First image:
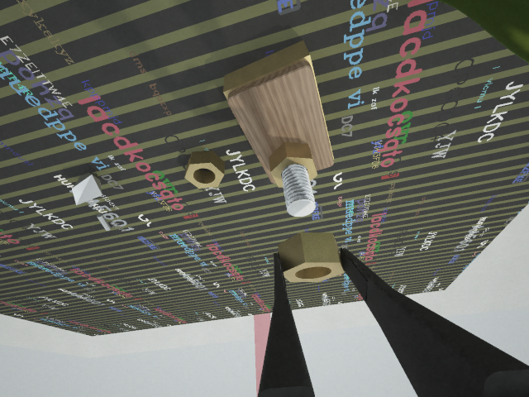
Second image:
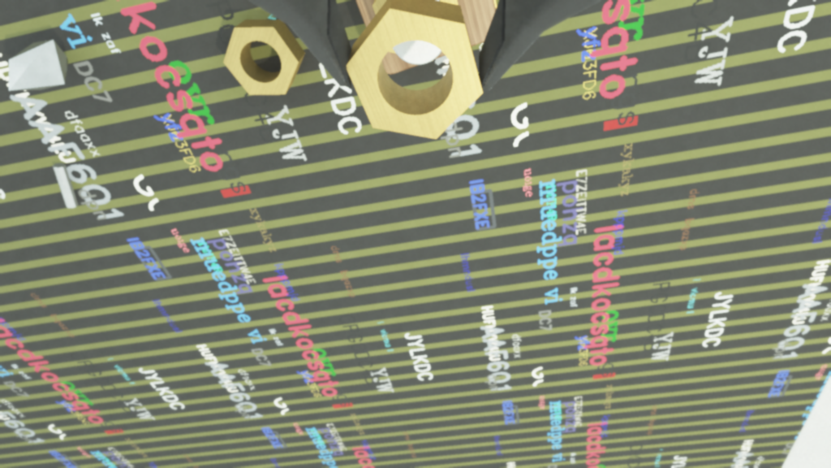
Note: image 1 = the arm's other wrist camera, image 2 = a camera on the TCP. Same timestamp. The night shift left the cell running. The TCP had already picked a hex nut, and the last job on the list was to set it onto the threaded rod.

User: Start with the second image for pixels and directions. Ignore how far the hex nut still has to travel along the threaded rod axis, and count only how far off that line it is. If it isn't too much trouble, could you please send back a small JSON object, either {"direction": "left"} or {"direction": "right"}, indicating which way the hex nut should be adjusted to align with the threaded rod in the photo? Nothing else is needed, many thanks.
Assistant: {"direction": "right"}

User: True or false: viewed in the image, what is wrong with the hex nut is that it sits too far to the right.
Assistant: False

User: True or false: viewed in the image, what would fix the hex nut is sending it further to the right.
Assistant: True

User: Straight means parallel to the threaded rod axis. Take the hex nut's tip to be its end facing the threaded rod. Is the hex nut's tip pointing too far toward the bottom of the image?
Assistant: No

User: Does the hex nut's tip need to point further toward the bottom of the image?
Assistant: Yes

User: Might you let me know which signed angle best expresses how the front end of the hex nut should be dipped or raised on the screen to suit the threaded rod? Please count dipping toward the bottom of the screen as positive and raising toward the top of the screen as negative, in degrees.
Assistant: +4.1°

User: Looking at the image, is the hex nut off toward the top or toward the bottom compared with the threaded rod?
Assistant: It's off toward the top of the image.

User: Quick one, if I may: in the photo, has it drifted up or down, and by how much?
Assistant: Up, 0.8 mm
